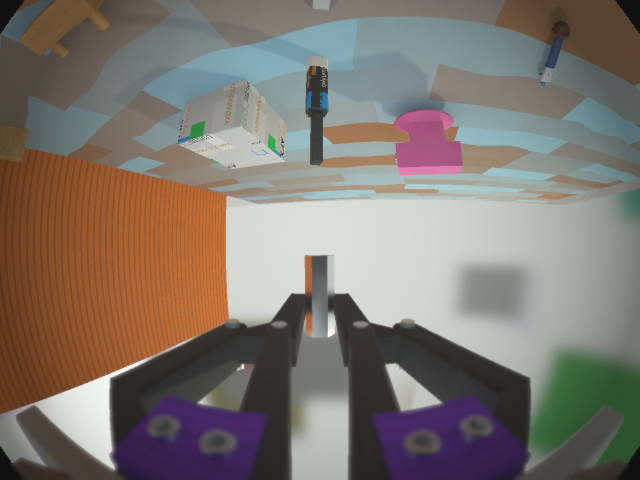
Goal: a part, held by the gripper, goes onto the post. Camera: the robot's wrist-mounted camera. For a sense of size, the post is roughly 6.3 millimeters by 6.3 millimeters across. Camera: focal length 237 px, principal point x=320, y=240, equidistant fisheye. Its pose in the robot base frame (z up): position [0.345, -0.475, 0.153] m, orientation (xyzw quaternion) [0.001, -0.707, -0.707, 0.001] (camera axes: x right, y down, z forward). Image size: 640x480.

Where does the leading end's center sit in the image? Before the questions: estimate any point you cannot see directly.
x=319, y=255
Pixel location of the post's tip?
x=316, y=163
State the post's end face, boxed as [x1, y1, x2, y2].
[310, 162, 322, 165]
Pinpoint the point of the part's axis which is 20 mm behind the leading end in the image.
x=319, y=293
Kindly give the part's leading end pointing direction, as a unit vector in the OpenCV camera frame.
[-0.01, -1.00, 0.05]
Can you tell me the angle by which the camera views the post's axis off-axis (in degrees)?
72
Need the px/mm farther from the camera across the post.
0.6
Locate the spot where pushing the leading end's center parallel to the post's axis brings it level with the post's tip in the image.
x=319, y=159
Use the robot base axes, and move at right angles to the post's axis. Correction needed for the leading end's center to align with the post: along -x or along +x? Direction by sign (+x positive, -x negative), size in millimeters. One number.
1.7
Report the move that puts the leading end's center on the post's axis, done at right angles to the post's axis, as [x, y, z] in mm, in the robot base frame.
[1.7, 8.0, 0.0]
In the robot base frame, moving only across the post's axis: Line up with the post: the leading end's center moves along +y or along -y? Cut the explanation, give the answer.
+y
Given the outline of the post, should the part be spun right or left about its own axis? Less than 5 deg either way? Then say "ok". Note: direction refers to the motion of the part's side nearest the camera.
Right
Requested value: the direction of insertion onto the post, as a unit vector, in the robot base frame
[0.00, 0.00, -1.00]
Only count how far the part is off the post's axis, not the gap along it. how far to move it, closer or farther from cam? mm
farther, 8.0 mm
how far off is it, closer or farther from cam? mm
closer, 8.0 mm
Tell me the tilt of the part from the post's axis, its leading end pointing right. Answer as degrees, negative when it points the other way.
0
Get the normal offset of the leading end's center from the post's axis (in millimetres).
8.1
